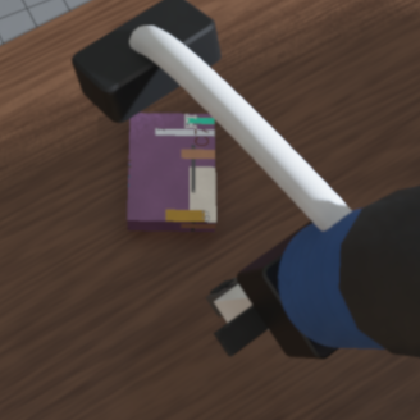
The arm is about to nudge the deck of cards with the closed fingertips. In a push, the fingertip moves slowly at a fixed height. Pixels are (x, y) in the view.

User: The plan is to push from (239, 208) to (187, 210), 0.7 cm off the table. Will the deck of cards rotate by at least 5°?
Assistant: Yes.
